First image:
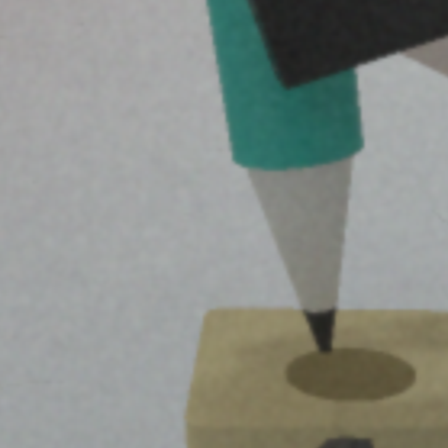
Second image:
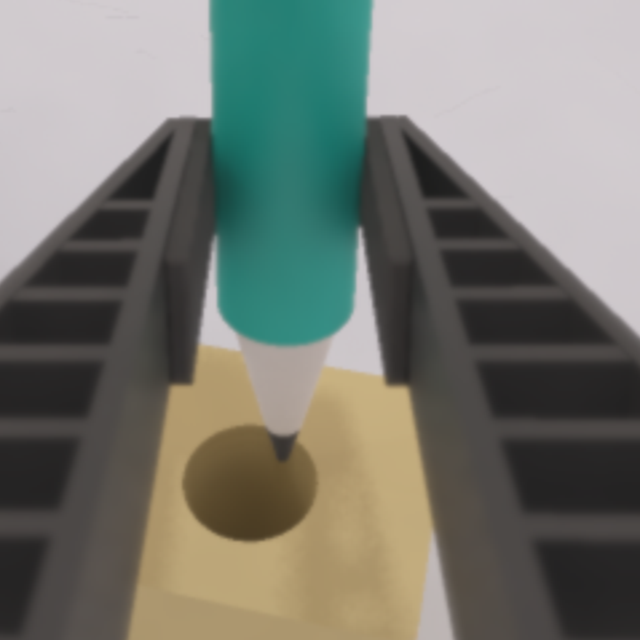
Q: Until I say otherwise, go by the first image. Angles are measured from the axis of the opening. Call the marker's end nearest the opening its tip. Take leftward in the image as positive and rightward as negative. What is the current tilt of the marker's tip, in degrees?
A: -7°

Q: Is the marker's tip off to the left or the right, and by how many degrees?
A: The right, 7°

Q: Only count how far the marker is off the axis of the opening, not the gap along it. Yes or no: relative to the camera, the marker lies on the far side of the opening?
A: Yes

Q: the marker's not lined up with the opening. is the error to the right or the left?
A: to the left

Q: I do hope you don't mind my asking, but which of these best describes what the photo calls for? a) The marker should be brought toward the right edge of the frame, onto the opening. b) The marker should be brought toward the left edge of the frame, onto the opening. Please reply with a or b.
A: a

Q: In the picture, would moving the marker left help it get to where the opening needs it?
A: No
